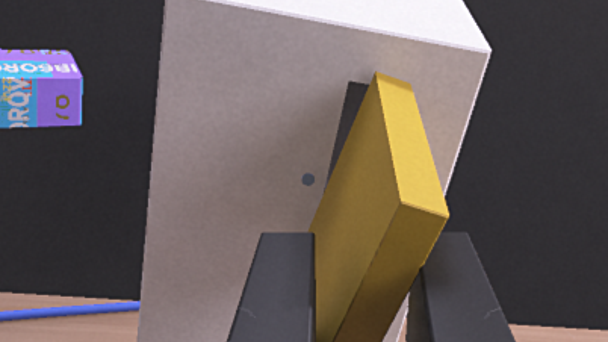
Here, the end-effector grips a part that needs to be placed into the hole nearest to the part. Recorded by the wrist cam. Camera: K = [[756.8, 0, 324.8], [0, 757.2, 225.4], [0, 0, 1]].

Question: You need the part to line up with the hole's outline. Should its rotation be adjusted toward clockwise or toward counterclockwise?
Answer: It should be adjusted toward counterclockwise.
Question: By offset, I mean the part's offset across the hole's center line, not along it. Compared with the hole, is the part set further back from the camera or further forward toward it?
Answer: Further forward
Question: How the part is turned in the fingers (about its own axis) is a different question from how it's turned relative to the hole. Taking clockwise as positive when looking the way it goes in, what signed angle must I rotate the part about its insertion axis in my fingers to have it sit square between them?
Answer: -20°
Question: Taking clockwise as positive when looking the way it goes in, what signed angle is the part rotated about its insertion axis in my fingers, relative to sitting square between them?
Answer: 20°
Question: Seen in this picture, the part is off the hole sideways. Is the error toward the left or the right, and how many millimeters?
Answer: Toward the right, 1 mm
